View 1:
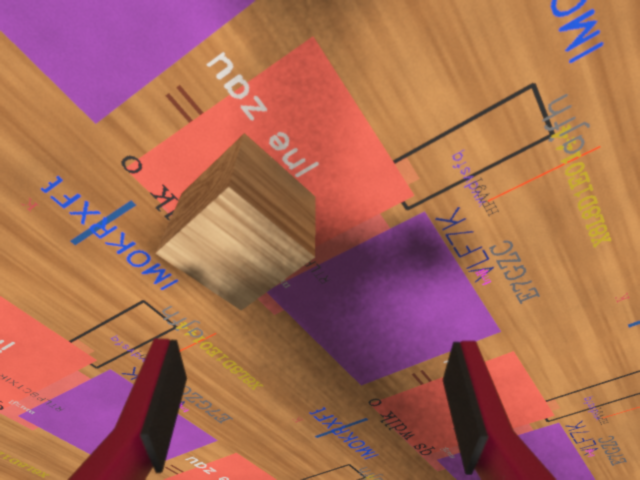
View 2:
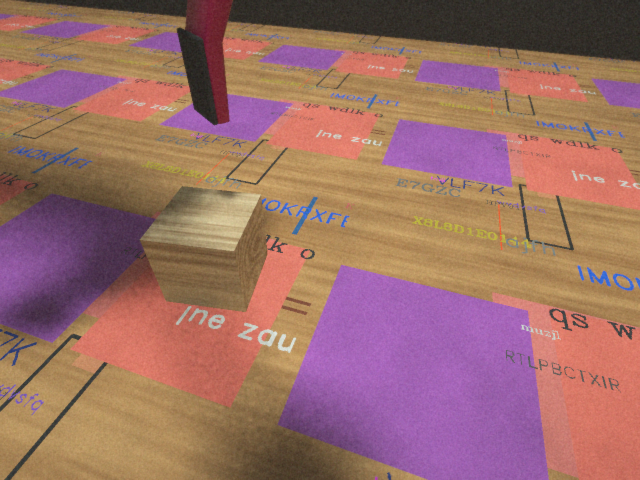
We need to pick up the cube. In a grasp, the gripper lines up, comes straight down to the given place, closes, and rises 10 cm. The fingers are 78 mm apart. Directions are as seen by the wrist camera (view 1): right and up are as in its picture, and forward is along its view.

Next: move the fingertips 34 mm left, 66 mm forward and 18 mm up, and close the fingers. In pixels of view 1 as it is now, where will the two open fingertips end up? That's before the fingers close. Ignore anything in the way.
(148, 280) and (327, 281)

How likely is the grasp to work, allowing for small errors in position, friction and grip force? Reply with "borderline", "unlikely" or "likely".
unlikely
